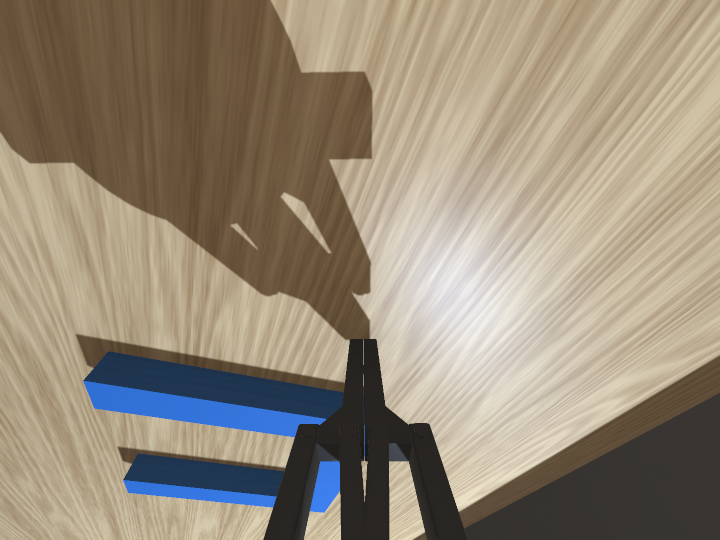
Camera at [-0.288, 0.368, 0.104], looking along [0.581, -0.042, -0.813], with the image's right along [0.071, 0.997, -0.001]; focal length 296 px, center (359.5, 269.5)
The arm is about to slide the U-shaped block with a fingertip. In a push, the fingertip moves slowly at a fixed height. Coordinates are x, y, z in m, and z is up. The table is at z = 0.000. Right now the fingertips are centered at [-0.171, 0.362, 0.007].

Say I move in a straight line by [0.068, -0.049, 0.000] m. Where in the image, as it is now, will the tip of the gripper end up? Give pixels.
[292, 422]

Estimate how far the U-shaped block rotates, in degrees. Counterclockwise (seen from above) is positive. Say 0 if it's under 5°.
0

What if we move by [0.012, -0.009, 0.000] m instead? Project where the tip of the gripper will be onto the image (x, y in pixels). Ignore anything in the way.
[346, 364]

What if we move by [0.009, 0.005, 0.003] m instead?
[374, 364]

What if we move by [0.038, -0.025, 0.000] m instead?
[323, 394]

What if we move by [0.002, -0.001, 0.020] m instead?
[362, 388]

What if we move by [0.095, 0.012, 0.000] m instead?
[389, 439]
